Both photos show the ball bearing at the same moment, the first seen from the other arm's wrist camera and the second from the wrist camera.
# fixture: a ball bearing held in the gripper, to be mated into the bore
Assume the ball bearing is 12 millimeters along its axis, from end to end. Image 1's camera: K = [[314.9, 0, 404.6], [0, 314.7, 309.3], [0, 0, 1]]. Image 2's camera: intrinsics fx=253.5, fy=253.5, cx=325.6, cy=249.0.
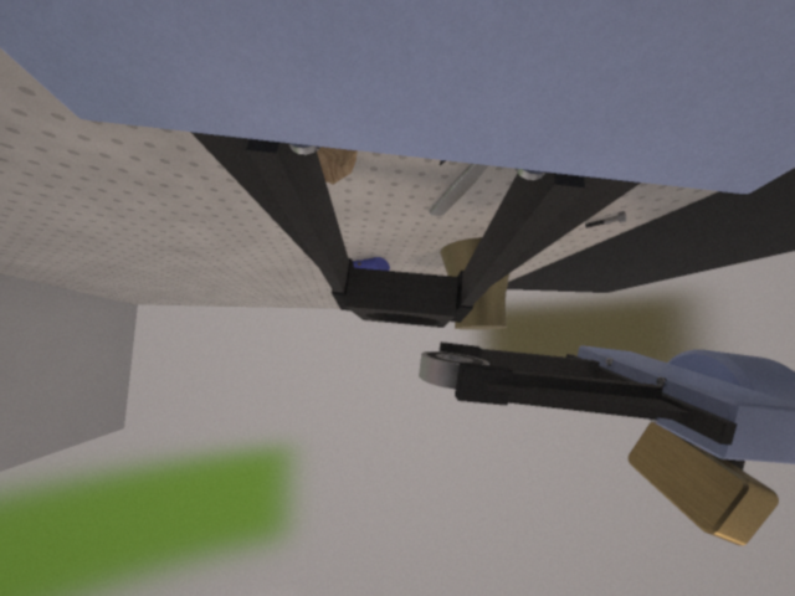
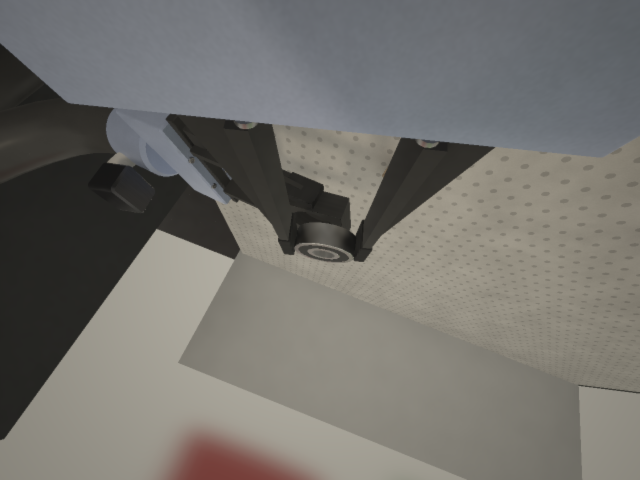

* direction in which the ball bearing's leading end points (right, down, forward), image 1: [0.12, -0.99, -0.03]
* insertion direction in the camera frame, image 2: [0.35, -0.89, 0.29]
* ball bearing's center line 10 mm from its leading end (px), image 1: (452, 377)
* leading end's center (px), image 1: (454, 357)
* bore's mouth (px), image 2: (314, 224)
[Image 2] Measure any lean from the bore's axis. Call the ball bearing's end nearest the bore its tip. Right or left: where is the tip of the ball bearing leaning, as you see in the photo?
left
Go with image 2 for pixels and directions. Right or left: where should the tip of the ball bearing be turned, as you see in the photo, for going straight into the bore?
right
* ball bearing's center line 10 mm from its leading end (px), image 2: (324, 251)
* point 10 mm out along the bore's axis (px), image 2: (309, 237)
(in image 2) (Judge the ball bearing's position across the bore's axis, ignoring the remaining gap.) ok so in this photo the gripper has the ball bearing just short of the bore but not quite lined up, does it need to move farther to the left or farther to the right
farther to the left
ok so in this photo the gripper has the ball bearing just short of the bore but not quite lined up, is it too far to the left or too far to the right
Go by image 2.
too far to the right
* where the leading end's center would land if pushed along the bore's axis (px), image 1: (456, 328)
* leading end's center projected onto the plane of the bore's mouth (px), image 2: (335, 213)
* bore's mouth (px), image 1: (402, 319)
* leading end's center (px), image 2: (327, 235)
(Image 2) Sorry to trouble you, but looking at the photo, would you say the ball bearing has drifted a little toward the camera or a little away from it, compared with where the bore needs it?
toward
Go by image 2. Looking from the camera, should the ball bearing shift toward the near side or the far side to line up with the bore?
Far side
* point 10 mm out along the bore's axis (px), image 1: (400, 341)
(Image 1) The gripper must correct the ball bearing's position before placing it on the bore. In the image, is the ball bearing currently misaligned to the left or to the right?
To the right
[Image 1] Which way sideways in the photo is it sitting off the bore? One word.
right
